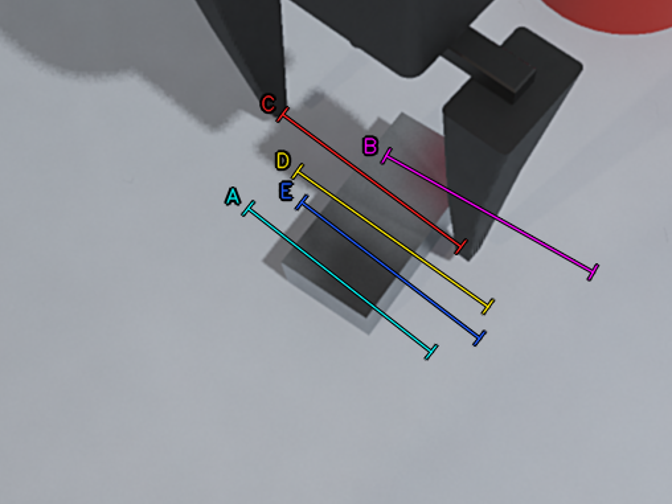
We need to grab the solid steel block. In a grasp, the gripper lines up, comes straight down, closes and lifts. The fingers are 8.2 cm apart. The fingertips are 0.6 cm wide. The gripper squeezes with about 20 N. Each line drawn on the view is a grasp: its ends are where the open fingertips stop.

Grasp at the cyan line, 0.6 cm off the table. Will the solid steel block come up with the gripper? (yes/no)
yes
